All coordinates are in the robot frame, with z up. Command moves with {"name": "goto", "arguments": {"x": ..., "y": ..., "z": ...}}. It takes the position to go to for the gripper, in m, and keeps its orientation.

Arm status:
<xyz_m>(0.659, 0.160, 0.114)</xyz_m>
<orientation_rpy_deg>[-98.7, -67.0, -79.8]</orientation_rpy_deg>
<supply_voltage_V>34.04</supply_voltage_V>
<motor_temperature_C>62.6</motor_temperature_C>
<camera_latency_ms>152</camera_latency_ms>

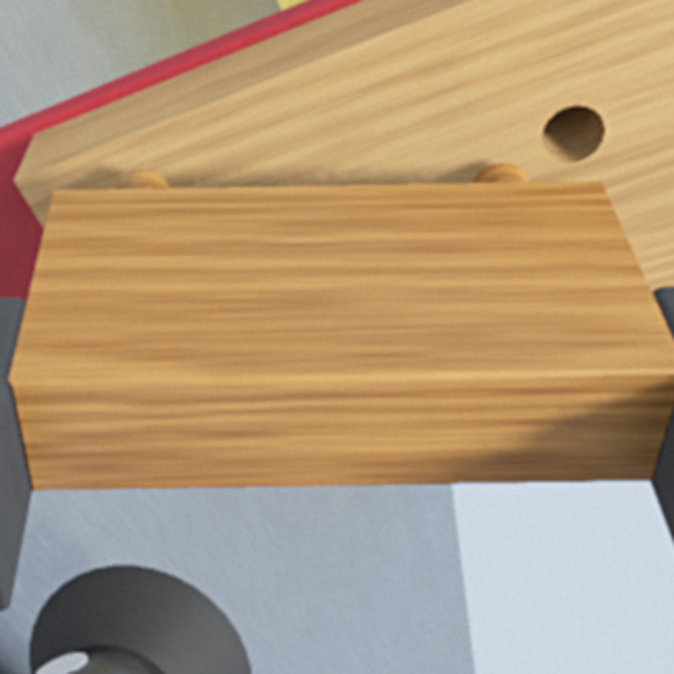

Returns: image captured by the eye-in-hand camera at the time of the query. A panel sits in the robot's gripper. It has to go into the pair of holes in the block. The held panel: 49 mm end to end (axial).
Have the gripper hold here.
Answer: {"name": "goto", "arguments": {"x": 0.659, "y": 0.160, "z": 0.114}}
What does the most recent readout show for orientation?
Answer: [-98.7, -67.0, -79.8]
